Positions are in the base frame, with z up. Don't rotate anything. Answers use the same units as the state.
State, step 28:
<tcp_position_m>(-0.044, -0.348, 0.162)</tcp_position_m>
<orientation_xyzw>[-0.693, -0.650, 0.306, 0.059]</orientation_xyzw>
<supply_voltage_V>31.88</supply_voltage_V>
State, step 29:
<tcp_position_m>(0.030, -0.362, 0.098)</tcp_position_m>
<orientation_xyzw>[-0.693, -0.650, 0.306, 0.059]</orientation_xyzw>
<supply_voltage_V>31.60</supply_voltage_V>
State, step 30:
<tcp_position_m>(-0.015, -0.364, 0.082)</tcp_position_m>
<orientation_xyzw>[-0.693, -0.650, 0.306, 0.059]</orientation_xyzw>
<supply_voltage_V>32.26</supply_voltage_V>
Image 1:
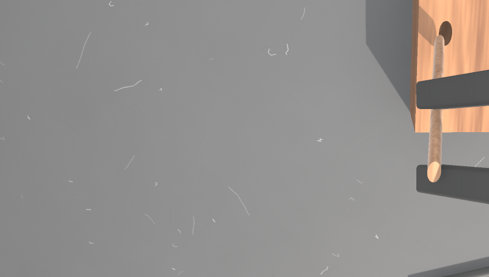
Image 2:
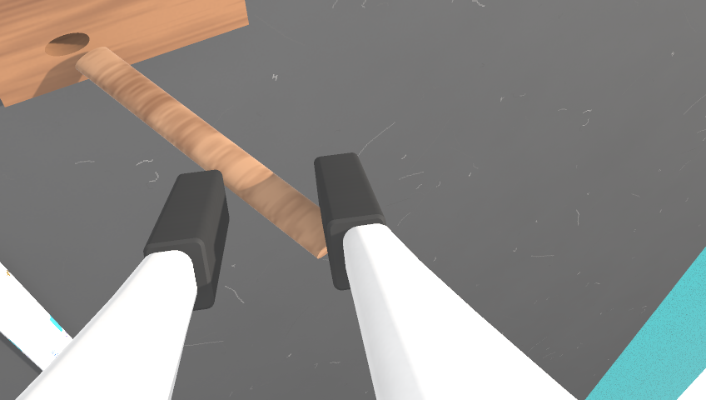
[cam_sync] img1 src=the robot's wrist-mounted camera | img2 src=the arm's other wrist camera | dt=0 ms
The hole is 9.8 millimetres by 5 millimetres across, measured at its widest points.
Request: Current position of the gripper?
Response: (-0.015, -0.364, 0.082)
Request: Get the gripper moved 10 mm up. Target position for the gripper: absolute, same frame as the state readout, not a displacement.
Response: (-0.015, -0.364, 0.092)
